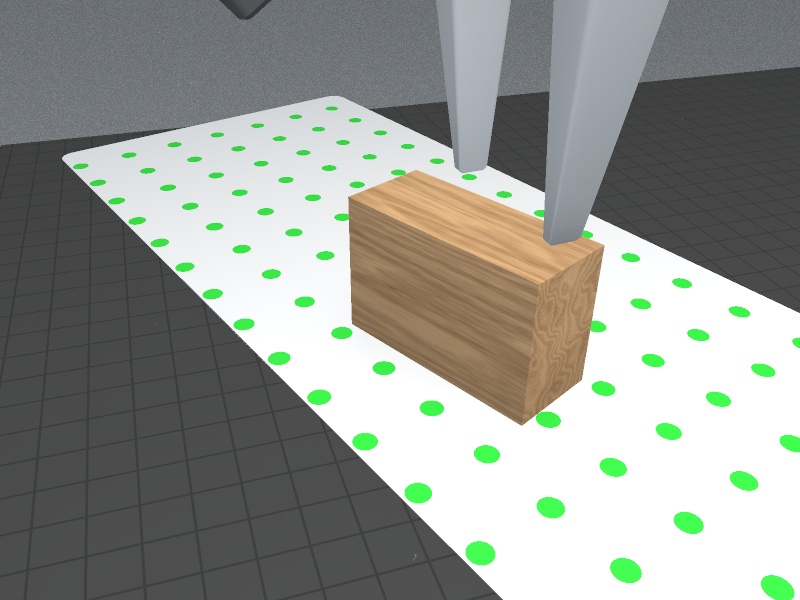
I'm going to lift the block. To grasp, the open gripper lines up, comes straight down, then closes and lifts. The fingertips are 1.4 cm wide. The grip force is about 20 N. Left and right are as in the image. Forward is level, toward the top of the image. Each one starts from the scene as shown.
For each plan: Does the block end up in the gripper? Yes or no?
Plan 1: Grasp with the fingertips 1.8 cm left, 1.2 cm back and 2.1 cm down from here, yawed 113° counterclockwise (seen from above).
Yes
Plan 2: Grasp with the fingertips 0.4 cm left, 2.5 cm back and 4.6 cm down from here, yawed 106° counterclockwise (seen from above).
Yes
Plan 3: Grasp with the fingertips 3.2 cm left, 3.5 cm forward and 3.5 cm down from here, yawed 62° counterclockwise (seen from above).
No
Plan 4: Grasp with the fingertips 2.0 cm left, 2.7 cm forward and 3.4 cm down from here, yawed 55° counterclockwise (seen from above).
No
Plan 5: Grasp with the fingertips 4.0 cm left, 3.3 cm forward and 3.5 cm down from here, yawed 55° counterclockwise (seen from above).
No
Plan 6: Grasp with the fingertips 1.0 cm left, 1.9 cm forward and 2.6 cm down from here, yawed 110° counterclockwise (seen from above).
No
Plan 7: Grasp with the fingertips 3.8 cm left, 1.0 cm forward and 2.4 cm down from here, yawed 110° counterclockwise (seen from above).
Yes
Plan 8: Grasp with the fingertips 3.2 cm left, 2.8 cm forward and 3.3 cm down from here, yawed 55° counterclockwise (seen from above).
No
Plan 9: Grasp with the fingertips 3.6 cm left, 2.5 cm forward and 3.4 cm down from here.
No
